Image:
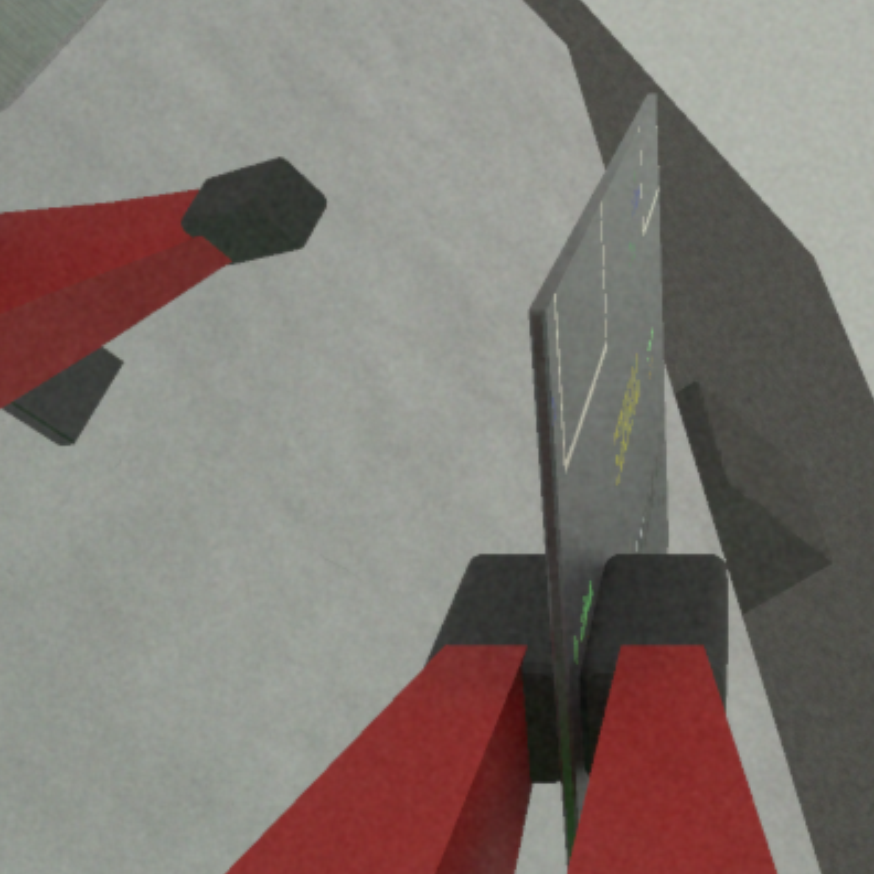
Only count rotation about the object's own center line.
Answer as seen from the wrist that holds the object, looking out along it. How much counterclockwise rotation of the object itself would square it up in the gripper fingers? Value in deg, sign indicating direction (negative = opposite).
0.0
